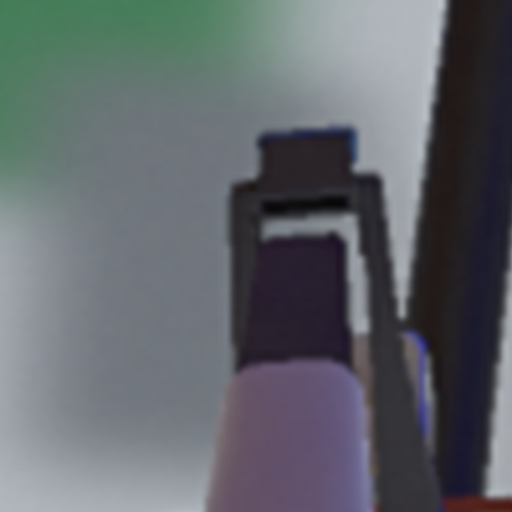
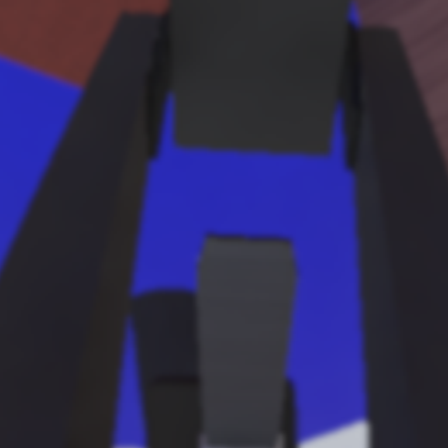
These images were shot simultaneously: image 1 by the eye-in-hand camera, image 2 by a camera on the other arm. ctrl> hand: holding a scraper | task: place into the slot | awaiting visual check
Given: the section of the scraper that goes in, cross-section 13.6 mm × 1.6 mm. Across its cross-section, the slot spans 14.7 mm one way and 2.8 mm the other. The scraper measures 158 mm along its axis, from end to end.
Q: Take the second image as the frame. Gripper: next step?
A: It's lined up and straight, so slide it straight in.
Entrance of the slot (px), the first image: [305, 204]
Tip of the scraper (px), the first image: [303, 235]
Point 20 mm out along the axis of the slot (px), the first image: [303, 237]
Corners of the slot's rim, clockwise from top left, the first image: [261, 200], [347, 193], [348, 209], [262, 215]
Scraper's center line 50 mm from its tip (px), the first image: [297, 347]
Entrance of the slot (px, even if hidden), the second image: [252, 137]
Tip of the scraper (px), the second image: [248, 237]
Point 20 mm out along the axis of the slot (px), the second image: [248, 241]
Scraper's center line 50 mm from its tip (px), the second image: [242, 402]
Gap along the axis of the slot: 19 mm
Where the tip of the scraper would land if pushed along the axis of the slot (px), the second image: [252, 138]
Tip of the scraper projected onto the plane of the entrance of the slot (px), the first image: [305, 204]

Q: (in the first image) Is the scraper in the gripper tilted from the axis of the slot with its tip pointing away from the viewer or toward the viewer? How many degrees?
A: 0 deg
